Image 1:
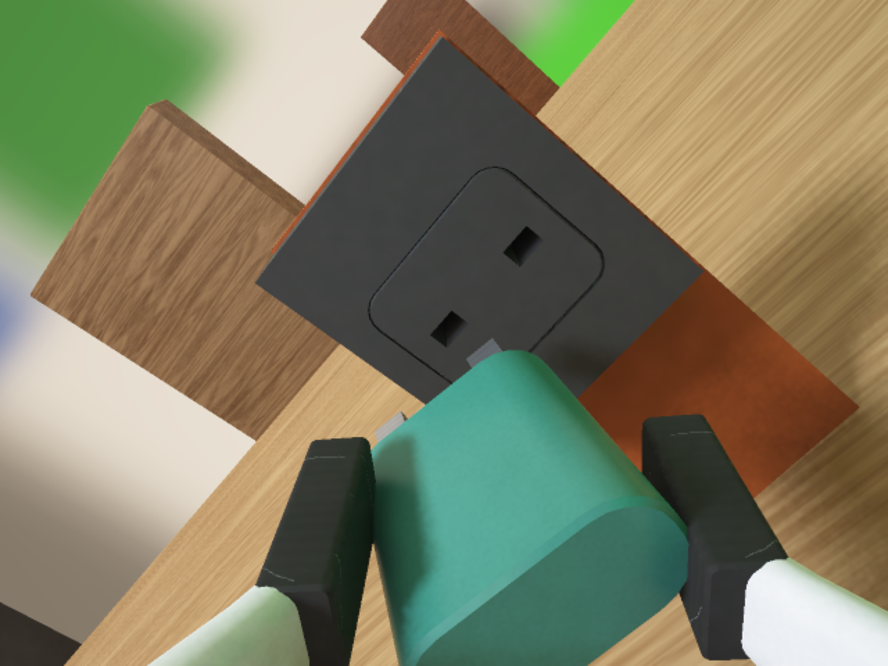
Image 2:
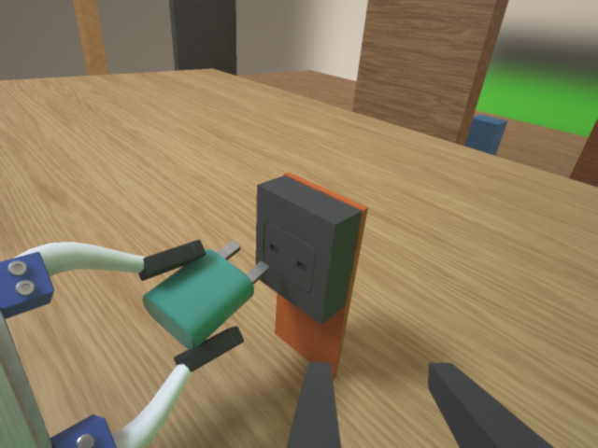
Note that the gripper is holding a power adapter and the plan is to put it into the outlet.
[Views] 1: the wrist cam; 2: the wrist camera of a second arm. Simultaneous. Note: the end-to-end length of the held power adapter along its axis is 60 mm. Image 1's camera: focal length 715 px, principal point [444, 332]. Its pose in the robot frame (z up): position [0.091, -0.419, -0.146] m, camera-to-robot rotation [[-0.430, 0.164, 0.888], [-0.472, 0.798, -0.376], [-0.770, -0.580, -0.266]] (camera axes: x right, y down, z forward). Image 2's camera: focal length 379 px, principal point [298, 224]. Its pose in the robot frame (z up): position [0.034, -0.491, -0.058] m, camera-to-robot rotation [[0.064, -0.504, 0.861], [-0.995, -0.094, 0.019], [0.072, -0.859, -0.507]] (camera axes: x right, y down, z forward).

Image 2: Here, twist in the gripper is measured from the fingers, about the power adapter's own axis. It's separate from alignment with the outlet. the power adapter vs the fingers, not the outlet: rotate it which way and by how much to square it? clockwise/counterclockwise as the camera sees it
clockwise, 31°
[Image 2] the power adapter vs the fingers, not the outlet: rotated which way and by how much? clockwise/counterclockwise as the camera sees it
counterclockwise, 31°
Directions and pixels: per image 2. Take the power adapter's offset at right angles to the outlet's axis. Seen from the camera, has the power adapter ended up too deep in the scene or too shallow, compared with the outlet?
Too deep
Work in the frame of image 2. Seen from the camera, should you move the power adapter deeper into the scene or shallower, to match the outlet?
Shallower
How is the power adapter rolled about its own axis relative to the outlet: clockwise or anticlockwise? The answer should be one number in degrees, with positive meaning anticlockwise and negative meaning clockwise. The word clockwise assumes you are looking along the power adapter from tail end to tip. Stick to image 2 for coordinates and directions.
-14
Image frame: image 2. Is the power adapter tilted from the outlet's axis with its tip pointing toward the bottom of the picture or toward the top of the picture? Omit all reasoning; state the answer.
up
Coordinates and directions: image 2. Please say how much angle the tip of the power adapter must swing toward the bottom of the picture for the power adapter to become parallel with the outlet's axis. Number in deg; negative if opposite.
11
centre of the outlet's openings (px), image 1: [485, 288]
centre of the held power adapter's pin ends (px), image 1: [438, 390]
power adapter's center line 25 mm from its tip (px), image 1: [472, 460]
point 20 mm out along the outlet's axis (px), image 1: [494, 328]
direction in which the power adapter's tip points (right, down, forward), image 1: [-0.22, -0.36, 0.91]
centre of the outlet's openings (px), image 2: [287, 257]
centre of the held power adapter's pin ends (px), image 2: [251, 254]
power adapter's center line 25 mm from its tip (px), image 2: [220, 280]
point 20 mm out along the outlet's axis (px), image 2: [260, 271]
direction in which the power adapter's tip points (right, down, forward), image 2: [0.59, -0.49, 0.64]
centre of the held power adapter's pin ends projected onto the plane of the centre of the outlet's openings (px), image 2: [265, 248]
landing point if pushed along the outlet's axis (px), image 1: [437, 365]
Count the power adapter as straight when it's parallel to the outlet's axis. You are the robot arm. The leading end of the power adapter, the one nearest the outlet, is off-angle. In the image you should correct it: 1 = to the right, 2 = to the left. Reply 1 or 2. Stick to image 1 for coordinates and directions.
1
